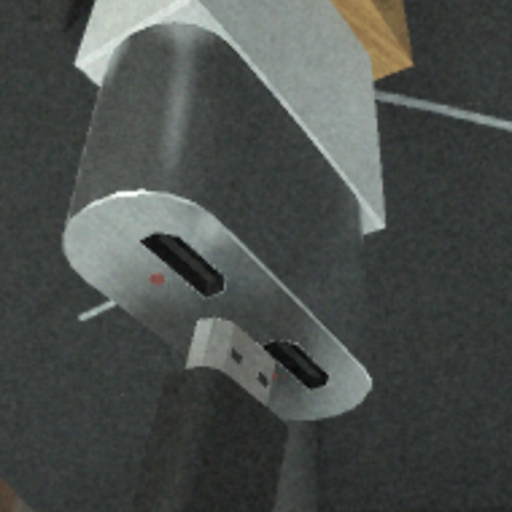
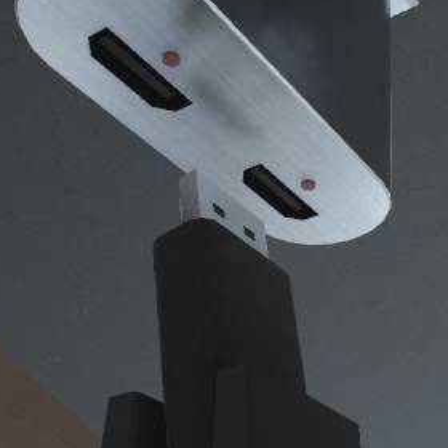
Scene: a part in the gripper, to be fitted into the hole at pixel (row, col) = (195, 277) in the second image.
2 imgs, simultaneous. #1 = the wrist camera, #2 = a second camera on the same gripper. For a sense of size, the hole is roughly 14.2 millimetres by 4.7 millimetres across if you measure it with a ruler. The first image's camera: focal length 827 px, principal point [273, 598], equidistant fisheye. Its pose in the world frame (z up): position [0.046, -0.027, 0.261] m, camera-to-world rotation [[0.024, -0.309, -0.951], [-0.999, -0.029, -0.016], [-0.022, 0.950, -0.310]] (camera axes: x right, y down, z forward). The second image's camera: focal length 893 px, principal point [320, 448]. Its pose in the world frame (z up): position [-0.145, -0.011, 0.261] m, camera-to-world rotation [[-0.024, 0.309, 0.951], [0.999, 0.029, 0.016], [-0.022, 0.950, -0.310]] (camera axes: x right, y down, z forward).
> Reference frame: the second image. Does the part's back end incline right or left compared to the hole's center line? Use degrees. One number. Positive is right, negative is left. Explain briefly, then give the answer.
Leading end at [217, 203]
20 mm back along its center line: [232, 337]
If it were straight, that would be at [207, 345]
The difference has a component of 24.5 px right
At about 8.34 px/mm, that's 24.5 / 8.34 = 2.9 mm
Its back end leans asin(2.9 / 20) = 8° that way, so its leading end points left
Answer: 8
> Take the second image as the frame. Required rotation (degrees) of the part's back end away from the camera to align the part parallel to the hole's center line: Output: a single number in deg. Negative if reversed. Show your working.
If it were straight, the part would be seen about 57° from end-on
It's seen about 51° from end-on
Its back end leans 57 - 51 = 6° towards the camera, so its leading end points away from the camera
Answer: 6
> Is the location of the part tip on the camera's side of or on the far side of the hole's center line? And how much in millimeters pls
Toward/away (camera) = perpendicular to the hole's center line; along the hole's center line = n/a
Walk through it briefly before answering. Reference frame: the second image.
The second image: leading end at [217, 203], hole at [277, 195]
The first image: leading end at [242, 343], hole at [188, 263]
Let g be the gap along the axis, d the offset away from the second image's camera, and s the offset to the right in the second image
s ≈ -7.9 mm
In the second image it looks 1.4 mm out along the axis: 0.83 g + 0.56 d + 0.02 s = 1.4
In the first image it looks 10.0 mm out along the axis: 0.76 g - 0.65 d + 0.03 s = 10.0
Solving: g = 7.0 mm, d = -7.6 mm
Answer: 7.6 mm to the camera's side
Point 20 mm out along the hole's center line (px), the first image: [175, 391]
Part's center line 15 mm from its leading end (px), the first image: [219, 443]
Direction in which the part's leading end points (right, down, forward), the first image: [0.18, -0.96, 0.22]
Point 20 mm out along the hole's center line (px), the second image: [271, 324]
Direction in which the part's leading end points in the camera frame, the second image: [-0.14, -0.91, 0.39]
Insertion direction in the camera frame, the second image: [0.02, -0.95, 0.31]
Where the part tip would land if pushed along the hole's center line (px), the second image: [220, 156]
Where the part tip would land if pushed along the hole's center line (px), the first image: [244, 303]
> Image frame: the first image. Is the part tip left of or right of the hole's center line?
Right
